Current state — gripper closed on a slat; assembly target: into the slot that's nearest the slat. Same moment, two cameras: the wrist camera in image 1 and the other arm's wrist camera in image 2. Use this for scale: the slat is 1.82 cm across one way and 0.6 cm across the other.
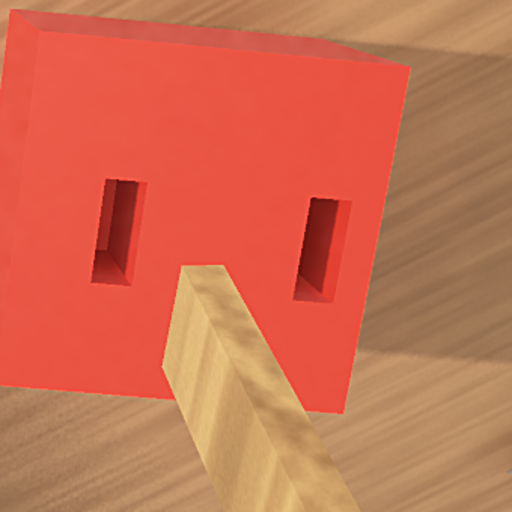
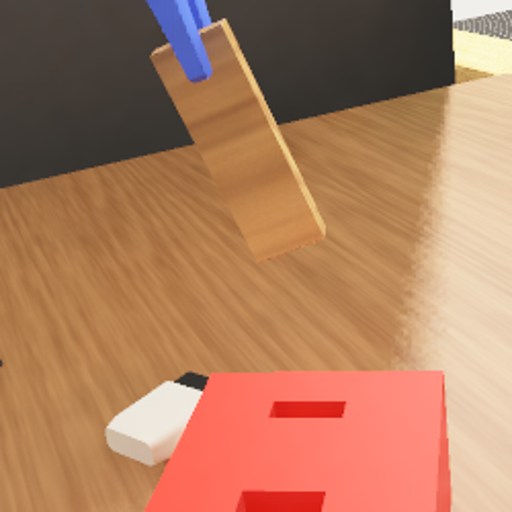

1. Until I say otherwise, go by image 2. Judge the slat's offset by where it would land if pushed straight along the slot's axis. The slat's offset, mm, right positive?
1.4 mm
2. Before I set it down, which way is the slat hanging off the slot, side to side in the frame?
Right
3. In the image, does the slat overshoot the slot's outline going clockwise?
No.
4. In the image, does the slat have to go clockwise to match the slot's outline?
Yes.
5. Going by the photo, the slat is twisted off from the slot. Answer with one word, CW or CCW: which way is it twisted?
CCW
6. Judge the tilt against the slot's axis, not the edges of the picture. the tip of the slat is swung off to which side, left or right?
right
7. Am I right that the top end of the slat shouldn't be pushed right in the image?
No
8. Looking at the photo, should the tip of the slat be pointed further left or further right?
It should be pointed further left.
